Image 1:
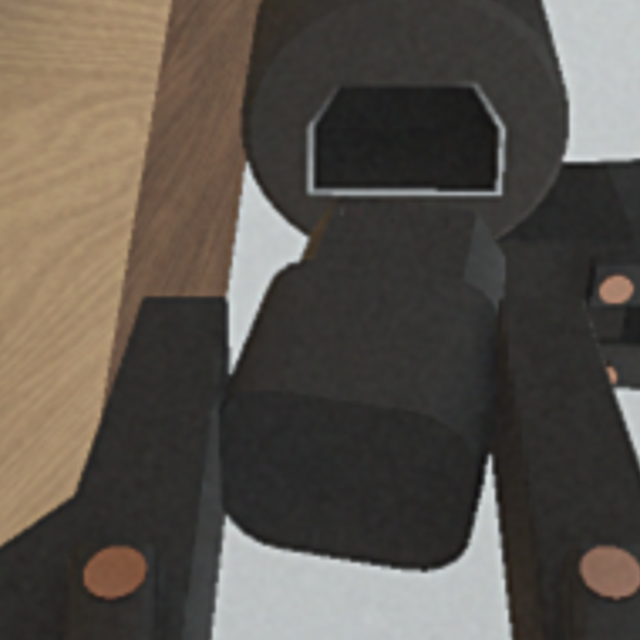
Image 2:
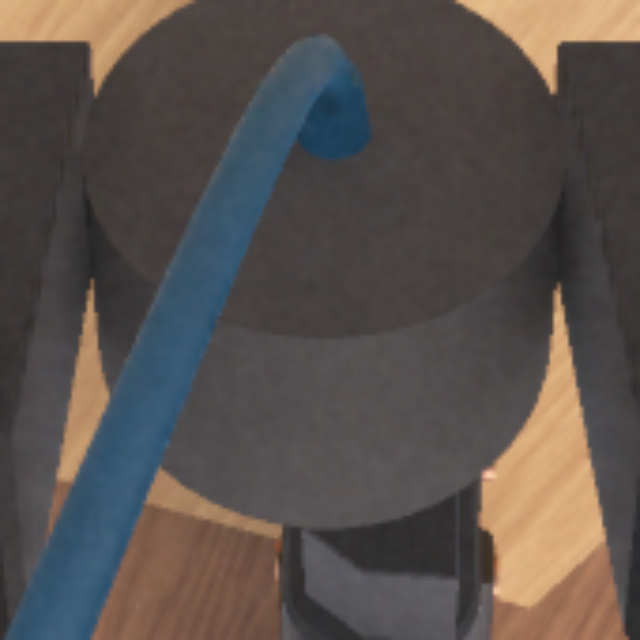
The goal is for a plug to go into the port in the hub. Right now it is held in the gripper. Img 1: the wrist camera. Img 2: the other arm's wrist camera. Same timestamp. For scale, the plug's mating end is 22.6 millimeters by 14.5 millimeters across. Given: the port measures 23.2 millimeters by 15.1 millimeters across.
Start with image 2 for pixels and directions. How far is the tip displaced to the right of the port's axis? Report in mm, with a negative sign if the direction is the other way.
5

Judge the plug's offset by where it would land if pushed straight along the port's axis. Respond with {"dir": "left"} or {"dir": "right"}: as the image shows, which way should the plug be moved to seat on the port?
{"dir": "left"}

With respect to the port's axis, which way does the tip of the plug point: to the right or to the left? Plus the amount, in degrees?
left, 1°

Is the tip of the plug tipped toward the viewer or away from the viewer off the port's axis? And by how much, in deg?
toward, 11°

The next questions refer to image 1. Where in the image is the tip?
[406, 255]

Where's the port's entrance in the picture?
[406, 139]

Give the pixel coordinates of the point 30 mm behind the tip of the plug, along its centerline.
[352, 449]

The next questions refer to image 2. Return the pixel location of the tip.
[382, 442]

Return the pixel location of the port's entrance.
[333, 319]

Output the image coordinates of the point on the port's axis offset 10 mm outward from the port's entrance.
[333, 394]

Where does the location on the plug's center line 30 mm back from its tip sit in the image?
[382, 576]

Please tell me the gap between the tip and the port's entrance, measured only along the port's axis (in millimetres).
17 mm

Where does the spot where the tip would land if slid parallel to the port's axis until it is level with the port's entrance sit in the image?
[385, 319]

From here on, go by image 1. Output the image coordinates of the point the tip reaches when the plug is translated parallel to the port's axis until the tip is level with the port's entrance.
[402, 171]

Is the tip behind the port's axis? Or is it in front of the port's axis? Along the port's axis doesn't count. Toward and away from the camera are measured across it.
behind

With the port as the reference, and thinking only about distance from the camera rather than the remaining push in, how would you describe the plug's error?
Further from the camera than the target
